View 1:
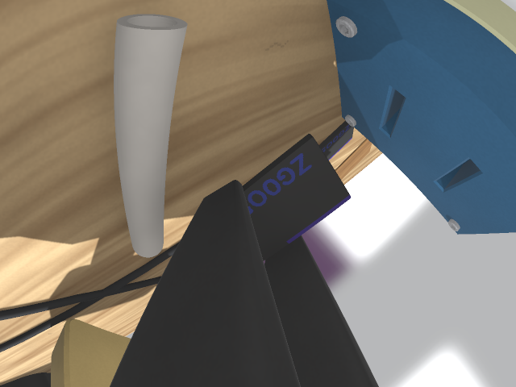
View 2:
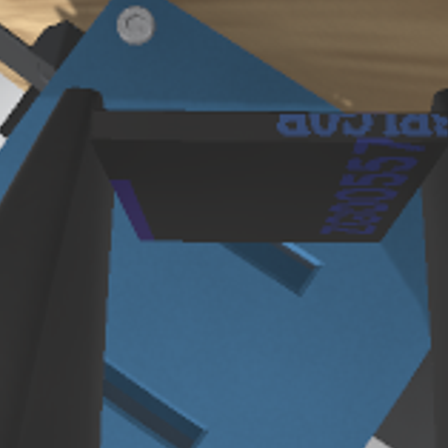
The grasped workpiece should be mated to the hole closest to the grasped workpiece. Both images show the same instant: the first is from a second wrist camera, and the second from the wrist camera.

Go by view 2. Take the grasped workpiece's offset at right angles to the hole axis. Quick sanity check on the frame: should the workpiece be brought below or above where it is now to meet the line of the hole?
Above

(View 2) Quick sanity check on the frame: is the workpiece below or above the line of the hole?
Below

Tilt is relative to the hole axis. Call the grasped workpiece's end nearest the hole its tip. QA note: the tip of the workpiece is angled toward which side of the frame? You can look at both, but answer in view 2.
Left

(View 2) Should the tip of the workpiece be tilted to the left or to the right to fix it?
The tip should be tilted to the right.

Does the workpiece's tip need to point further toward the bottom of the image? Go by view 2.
No

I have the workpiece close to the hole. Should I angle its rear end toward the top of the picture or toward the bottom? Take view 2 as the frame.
Bottom

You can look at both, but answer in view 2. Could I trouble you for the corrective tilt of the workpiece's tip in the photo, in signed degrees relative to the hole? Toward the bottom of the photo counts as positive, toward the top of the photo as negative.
-7°

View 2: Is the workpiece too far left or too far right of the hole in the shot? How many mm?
Right, 5 mm

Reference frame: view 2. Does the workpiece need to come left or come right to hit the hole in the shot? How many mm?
Left, 5 mm

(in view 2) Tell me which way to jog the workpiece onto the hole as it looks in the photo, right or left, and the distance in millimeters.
Left, 5 millimeters

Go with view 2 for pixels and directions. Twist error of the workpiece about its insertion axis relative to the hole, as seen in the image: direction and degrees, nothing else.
counterclockwise 34°

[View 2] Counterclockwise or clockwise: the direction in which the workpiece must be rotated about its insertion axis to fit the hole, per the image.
clockwise

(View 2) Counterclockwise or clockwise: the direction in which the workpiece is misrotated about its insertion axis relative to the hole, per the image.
counterclockwise
